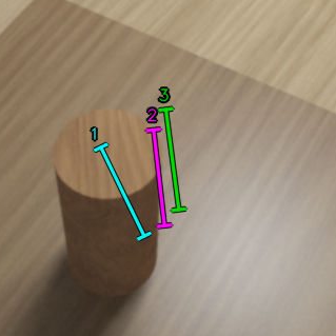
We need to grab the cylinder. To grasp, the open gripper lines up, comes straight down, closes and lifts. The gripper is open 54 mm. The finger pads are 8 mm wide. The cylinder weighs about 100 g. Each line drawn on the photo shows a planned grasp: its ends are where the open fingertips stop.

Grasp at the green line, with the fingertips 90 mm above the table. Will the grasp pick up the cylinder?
No
